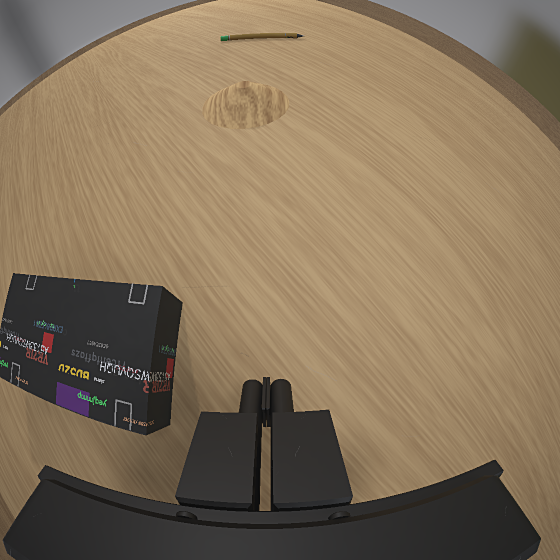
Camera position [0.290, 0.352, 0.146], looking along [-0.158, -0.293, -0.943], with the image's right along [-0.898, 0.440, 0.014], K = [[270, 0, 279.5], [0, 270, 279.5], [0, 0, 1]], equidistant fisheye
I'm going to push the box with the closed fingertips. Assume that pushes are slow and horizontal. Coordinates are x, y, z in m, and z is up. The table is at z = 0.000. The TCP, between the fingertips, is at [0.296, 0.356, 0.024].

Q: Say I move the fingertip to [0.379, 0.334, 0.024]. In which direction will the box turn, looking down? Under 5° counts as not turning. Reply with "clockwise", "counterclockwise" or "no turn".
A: clockwise

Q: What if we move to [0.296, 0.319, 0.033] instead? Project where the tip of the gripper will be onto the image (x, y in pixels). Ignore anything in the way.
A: [229, 308]

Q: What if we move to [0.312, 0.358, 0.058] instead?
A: [223, 417]
